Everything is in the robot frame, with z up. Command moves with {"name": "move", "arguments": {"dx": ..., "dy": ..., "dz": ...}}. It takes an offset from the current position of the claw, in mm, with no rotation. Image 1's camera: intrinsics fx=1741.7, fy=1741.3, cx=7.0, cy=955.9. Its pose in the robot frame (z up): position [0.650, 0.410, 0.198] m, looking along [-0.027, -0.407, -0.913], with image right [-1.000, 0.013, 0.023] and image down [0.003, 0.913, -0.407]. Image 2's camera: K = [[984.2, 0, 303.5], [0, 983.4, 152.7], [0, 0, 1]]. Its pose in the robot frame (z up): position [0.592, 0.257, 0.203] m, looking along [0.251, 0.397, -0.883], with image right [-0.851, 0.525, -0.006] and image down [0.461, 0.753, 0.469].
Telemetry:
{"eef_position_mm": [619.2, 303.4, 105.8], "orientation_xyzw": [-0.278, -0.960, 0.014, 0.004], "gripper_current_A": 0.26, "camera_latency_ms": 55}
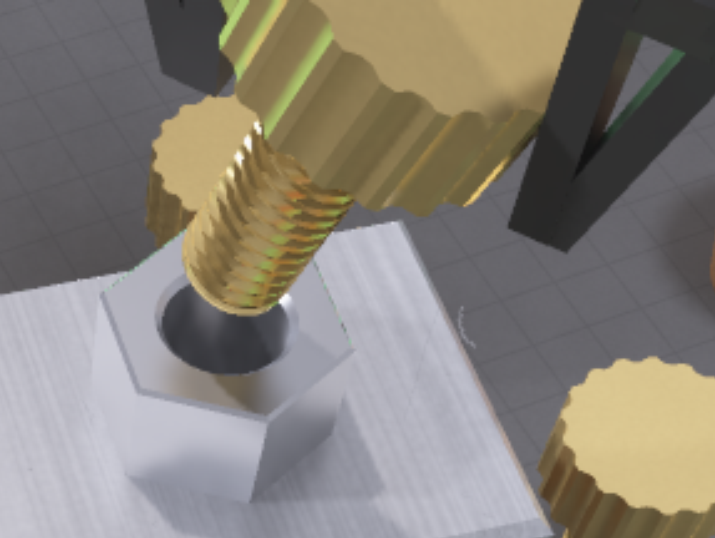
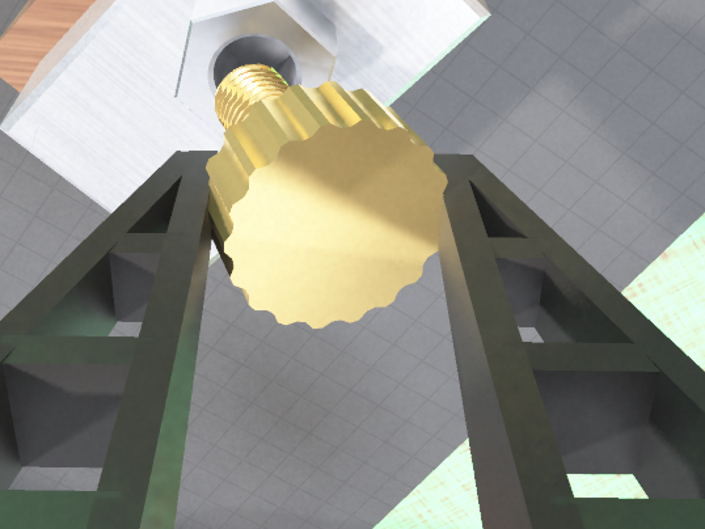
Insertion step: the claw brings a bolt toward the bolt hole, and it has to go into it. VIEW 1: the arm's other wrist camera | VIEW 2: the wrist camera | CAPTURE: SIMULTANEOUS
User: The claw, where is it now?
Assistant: [619.2, 303.4, 105.8]
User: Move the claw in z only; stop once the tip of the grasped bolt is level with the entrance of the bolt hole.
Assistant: {"name": "move", "arguments": {"dx": 0.0, "dy": 0.0, "dz": -6.1}}
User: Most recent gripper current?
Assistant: 0.26 A
